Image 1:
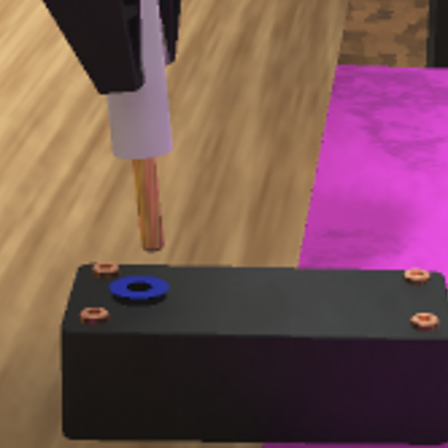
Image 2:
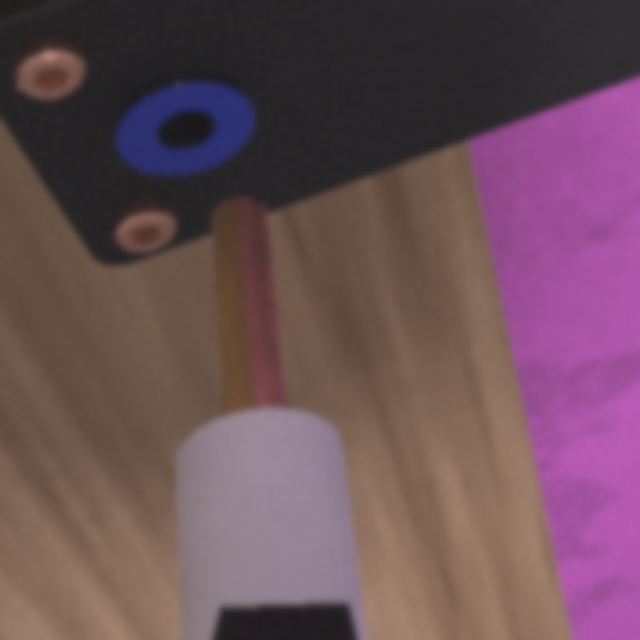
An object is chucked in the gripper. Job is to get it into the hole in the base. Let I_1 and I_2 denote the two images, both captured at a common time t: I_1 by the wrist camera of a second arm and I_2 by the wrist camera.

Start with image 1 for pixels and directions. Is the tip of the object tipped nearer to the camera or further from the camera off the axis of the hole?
Nearer
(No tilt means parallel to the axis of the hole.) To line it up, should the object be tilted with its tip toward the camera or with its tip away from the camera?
Tilt it 4.0° with its tip away from the camera.
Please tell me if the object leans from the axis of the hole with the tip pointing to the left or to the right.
Right
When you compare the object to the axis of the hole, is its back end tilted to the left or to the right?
Left
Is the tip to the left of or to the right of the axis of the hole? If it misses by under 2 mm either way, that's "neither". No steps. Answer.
Right
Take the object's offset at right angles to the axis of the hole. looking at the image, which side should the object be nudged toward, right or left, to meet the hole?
left
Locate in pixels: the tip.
(153, 249)
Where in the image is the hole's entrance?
(139, 287)
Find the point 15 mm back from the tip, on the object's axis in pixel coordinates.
(144, 168)
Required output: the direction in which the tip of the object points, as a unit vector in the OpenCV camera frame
[0.05, 0.95, 0.30]
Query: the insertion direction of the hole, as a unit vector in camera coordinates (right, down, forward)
[-0.05, 0.93, 0.35]
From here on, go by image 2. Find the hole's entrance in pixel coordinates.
(186, 129)
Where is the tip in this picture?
(238, 208)
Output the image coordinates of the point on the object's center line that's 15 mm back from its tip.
(255, 409)
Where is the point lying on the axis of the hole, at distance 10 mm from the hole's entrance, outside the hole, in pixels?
(208, 245)
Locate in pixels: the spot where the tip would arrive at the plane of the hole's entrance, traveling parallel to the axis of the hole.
(220, 122)
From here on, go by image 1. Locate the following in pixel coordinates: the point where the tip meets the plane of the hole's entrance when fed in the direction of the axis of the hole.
(153, 288)
